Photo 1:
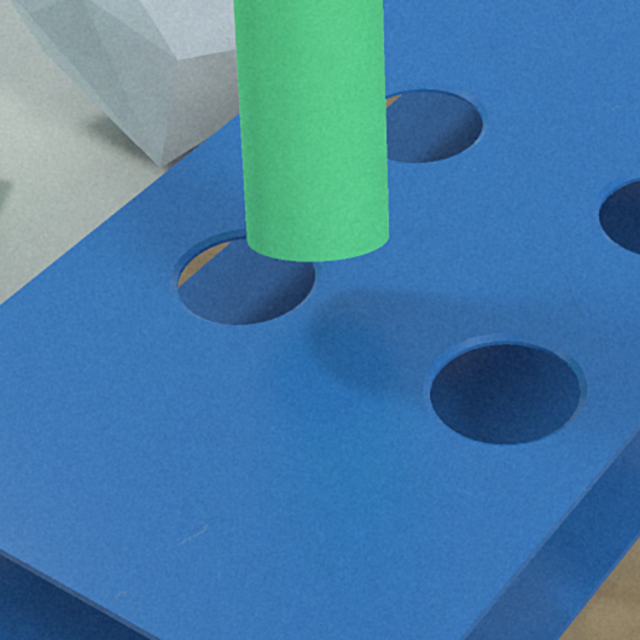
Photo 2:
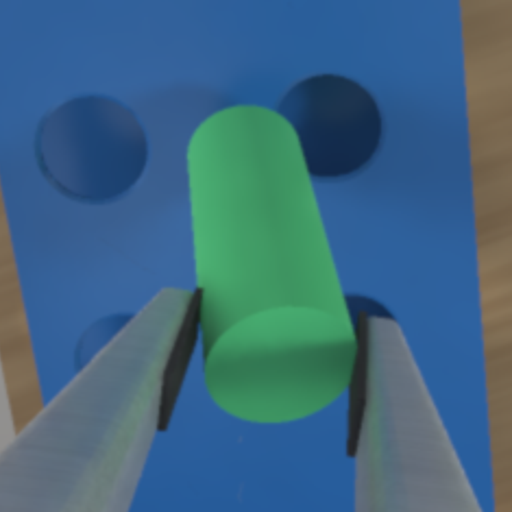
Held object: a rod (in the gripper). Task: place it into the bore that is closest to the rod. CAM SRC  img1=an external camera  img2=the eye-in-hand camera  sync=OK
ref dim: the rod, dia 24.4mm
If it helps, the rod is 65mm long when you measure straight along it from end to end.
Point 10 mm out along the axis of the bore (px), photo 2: (326, 138)
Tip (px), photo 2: (244, 154)
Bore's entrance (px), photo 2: (328, 127)
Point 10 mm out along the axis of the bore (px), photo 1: (239, 232)
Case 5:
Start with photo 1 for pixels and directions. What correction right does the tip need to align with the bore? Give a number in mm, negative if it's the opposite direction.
-13.5
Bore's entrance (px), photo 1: (245, 275)
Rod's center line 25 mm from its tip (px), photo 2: (256, 220)
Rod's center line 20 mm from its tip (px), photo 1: (313, 124)
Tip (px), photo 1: (318, 237)
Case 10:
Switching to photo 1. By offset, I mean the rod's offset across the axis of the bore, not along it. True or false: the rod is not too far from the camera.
True
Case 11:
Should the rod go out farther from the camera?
Yes
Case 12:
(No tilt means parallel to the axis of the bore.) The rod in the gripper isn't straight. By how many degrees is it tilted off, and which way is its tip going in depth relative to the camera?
19°, tip toward the camera
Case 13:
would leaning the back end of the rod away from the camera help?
no
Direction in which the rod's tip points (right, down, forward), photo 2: [-0.22, -0.48, 0.85]
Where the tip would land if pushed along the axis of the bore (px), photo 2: (252, 136)
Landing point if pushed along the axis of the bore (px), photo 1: (325, 308)
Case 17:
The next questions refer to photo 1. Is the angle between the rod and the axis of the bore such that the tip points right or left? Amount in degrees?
4° left
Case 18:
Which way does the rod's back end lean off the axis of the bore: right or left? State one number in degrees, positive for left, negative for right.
-4
